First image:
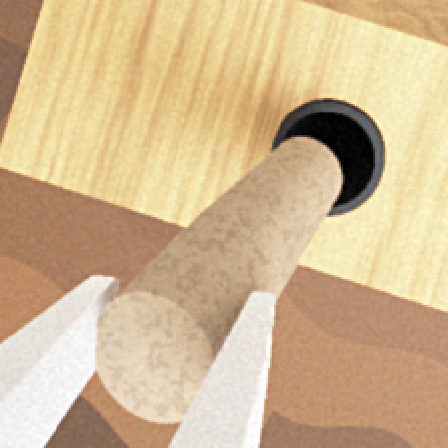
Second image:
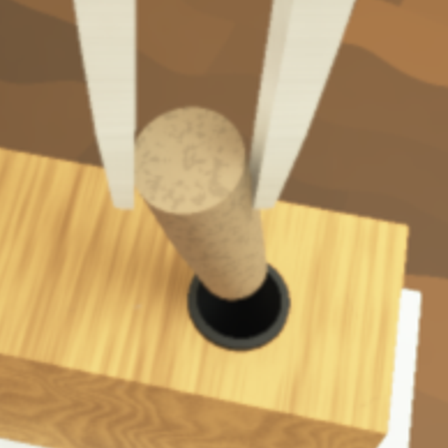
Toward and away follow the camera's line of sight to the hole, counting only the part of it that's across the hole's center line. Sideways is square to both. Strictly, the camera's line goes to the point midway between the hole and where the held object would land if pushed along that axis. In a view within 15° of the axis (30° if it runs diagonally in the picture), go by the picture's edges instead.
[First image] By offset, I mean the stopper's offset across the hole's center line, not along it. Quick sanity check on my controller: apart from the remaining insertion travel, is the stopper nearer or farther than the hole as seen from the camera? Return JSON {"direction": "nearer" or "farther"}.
{"direction": "nearer"}
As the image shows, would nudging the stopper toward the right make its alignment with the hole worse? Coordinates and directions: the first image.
No
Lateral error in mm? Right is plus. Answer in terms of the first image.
-2 mm
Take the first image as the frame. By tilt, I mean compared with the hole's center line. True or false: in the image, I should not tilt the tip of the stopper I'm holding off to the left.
False
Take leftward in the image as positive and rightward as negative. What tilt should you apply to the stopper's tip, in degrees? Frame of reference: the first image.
10.5°
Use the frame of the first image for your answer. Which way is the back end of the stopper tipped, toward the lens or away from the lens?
Away from the lens
